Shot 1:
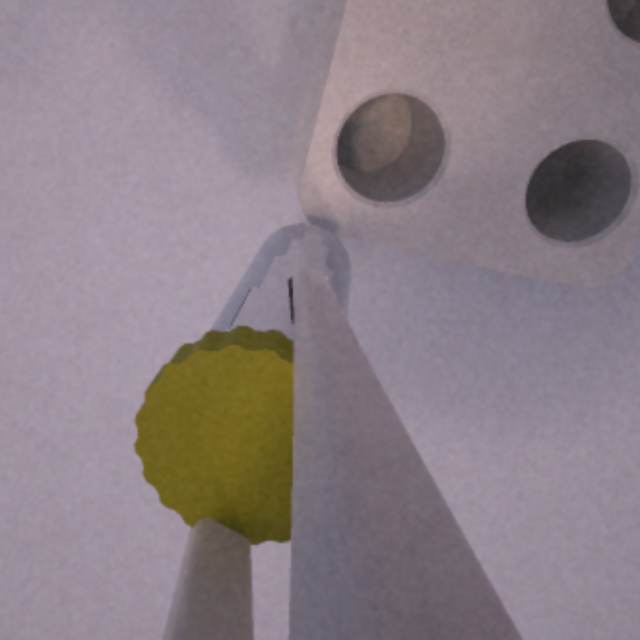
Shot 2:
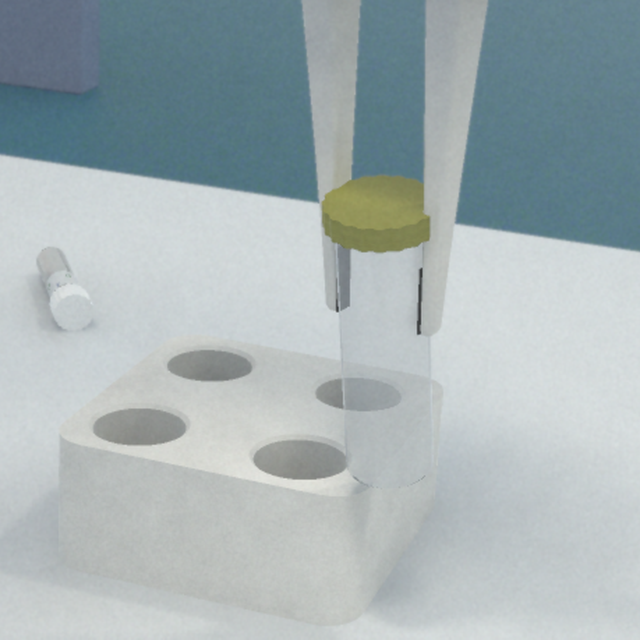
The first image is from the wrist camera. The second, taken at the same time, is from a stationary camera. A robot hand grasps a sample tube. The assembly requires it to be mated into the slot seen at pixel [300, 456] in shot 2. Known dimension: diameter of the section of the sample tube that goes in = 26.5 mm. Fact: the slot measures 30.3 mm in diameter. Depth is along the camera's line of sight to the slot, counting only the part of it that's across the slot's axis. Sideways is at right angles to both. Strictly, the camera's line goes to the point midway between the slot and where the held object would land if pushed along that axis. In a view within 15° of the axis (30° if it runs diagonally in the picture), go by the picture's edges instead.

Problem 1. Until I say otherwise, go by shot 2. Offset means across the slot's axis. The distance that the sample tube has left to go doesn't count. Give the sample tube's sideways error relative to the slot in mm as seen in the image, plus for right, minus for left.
+27.9 mm
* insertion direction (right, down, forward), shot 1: [-0.03, -0.38, 0.92]
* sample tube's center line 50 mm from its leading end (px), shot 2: [385, 324]
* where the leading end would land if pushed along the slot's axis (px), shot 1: [299, 254]
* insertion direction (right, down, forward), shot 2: [-0.08, 0.94, 0.32]
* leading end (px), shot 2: [389, 464]
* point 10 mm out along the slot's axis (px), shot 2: [302, 427]
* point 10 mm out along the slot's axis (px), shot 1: [399, 157]
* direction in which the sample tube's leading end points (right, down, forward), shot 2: [0.01, 0.88, 0.48]
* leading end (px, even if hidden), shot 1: [303, 269]
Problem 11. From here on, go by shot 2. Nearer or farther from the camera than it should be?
nearer
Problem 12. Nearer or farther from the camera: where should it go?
farther
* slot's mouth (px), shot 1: [391, 150]
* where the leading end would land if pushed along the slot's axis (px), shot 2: [387, 500]
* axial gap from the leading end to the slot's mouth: 12.3 mm
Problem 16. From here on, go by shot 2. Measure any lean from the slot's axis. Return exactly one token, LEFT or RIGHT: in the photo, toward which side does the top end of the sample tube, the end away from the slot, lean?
LEFT
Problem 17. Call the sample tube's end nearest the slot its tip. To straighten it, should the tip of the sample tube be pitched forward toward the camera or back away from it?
The tip should be pitched forward toward the camera.
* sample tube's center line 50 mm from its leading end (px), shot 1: [279, 341]
